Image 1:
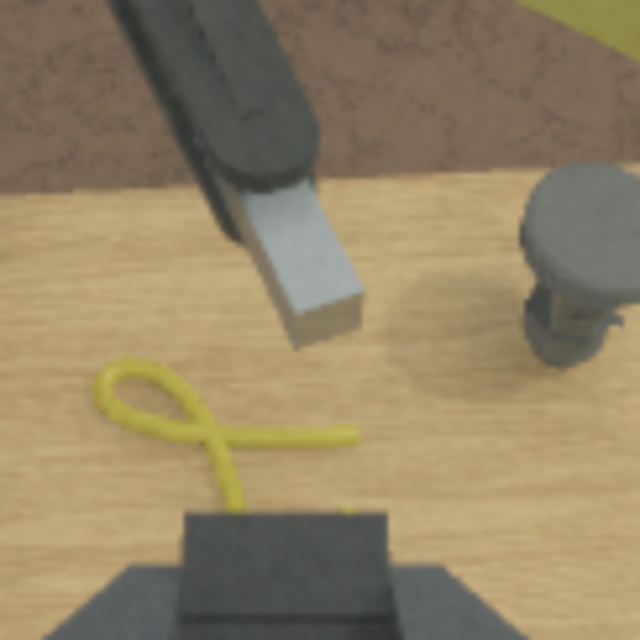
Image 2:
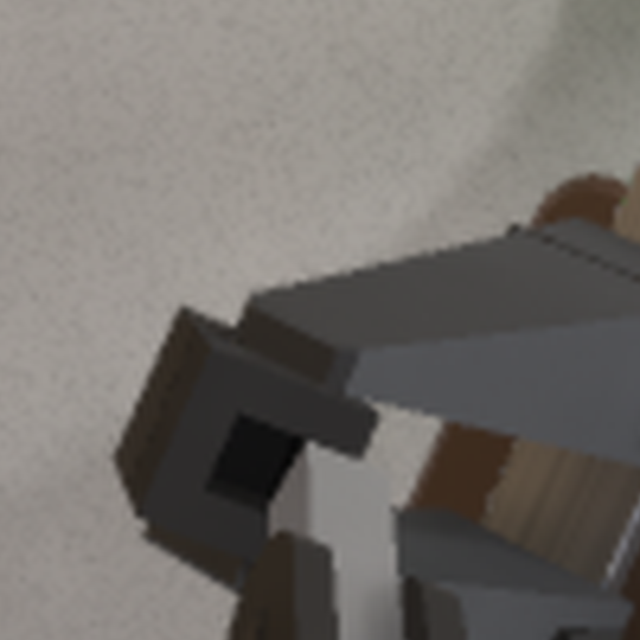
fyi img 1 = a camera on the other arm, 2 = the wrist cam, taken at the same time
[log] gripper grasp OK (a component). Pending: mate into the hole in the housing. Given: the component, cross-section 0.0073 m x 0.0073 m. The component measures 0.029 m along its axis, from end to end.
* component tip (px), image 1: x=329, y=321
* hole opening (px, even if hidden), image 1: x=285, y=550
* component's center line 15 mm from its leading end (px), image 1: x=274, y=209
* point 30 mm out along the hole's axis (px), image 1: x=285, y=277
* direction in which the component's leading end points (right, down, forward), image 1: [0.37, 0.77, -0.52]
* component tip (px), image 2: x=328, y=490
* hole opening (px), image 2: x=260, y=466
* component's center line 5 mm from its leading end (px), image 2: x=330, y=525
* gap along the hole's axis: 24.9 mm
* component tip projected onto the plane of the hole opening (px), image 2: x=276, y=423
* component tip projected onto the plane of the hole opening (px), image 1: x=333, y=551
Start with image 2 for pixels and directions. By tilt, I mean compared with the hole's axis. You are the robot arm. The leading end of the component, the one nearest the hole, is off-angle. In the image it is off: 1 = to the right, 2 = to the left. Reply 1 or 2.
1
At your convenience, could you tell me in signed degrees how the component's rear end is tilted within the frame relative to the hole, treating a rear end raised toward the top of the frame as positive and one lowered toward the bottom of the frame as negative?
-20°
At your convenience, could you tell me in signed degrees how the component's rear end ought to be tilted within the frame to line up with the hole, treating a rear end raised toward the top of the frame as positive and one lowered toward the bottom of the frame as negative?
+20°
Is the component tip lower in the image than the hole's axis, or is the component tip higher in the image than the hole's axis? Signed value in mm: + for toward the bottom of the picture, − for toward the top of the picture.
-4.2
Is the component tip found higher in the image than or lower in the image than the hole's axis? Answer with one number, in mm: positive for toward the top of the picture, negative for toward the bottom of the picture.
+4.2
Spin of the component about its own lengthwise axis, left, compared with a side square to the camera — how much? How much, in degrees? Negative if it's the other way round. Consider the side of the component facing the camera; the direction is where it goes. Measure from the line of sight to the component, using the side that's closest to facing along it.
-29
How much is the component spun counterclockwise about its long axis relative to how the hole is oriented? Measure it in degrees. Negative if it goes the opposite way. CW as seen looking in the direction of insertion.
0
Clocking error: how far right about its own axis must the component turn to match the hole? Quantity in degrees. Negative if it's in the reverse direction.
0
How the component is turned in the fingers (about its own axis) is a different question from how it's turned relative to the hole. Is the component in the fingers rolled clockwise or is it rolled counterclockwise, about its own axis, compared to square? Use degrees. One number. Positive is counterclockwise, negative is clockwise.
0
